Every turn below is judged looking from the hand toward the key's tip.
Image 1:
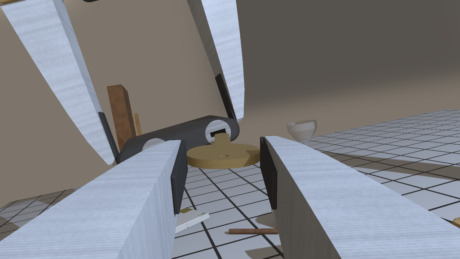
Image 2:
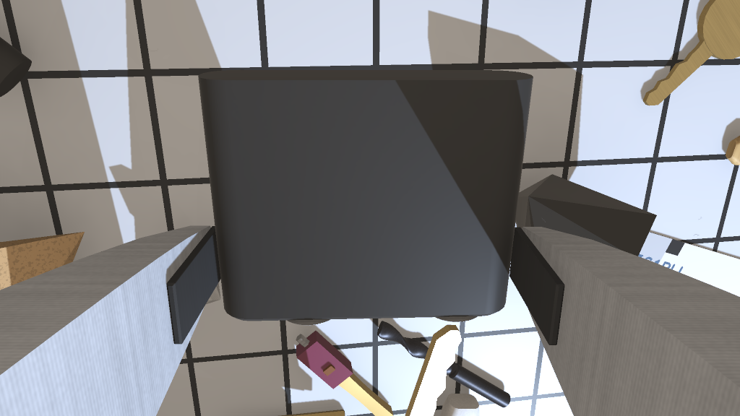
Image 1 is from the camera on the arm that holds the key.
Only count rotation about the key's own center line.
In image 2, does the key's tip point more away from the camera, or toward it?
Toward
